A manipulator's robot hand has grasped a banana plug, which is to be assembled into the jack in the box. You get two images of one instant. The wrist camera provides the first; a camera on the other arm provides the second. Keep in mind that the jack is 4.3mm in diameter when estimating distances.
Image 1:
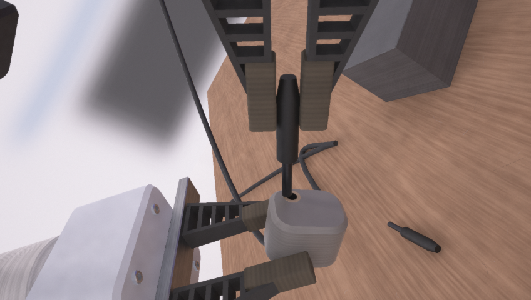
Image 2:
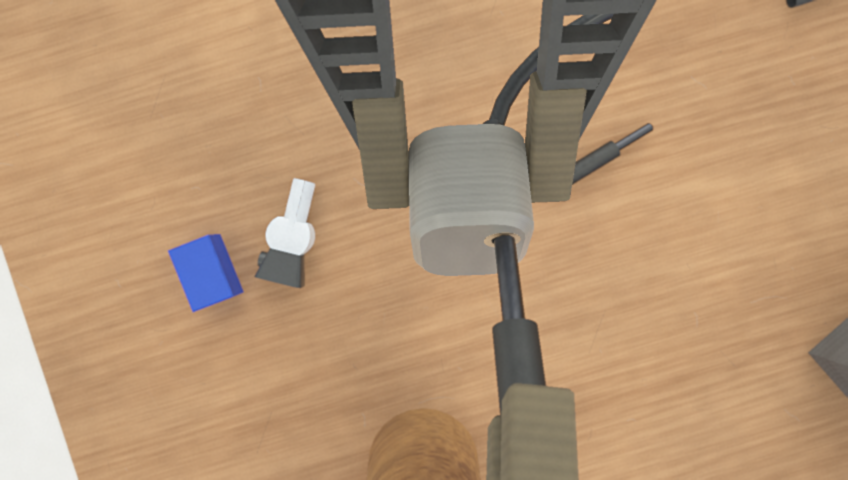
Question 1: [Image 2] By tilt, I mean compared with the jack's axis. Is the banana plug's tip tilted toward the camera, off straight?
No.
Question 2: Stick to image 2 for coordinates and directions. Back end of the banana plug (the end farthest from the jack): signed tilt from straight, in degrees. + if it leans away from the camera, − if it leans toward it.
-7.6°
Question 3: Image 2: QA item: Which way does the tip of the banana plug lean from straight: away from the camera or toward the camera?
The tip leans 7.6° away from the camera.
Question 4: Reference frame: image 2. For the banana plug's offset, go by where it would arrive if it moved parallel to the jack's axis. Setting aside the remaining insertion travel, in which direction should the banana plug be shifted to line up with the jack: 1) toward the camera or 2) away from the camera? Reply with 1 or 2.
2
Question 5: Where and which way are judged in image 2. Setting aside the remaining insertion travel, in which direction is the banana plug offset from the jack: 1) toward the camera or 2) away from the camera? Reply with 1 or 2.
1
